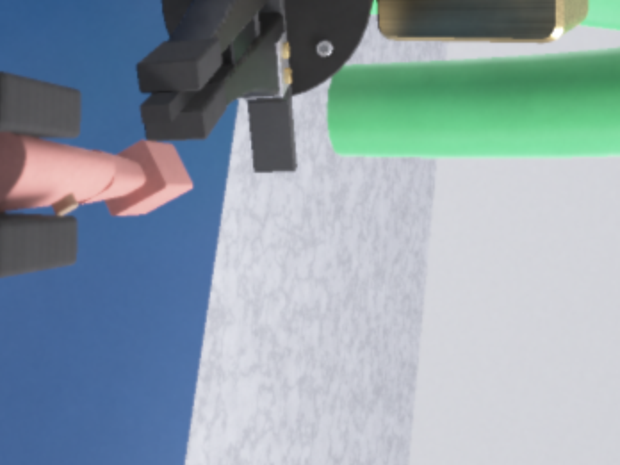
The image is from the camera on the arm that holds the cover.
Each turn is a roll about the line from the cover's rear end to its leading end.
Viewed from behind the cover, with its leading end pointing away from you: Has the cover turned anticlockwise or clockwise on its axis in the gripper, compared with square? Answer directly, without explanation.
Anticlockwise

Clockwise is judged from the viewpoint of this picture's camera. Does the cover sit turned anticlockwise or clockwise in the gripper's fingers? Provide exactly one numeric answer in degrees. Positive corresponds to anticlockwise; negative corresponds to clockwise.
29.3

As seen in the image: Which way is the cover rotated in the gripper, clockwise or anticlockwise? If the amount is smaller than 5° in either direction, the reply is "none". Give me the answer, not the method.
Anticlockwise
